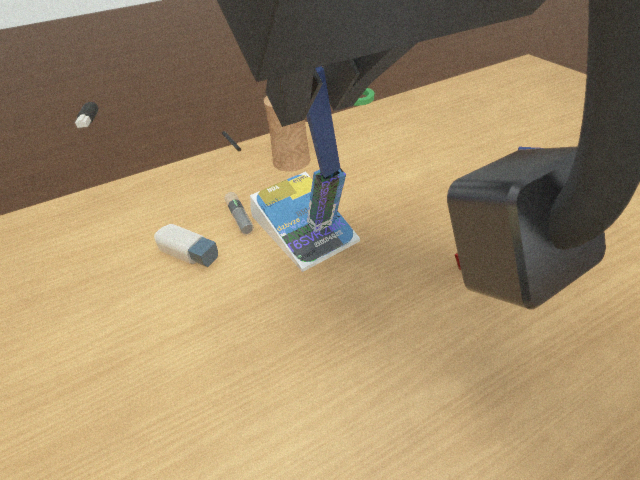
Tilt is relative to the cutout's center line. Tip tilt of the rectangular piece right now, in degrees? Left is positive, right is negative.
-13°
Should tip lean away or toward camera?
toward
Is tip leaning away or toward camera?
away
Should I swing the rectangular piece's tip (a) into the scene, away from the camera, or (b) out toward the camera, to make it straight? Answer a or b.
b
